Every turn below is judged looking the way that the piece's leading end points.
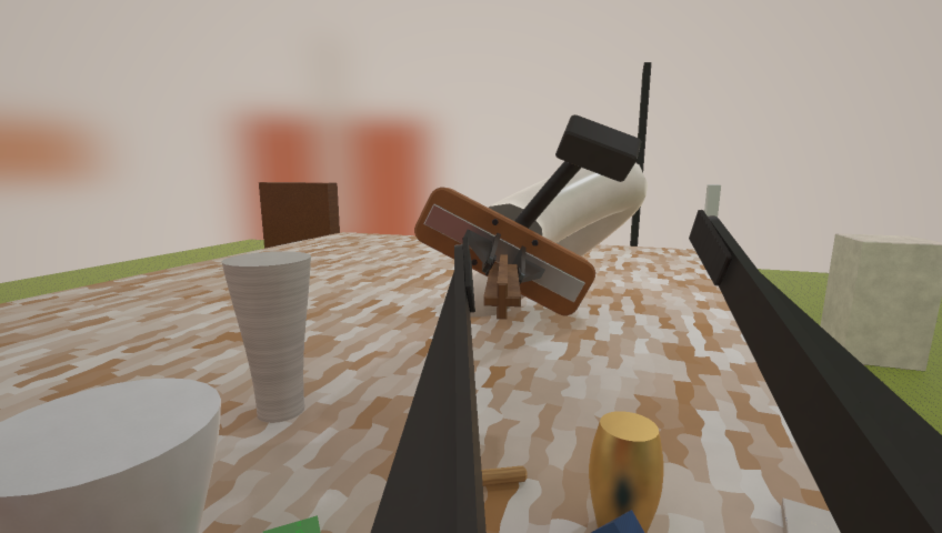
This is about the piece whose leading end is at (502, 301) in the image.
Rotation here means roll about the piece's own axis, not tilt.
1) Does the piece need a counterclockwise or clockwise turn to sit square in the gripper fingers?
counterclockwise
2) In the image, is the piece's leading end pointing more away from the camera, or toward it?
toward
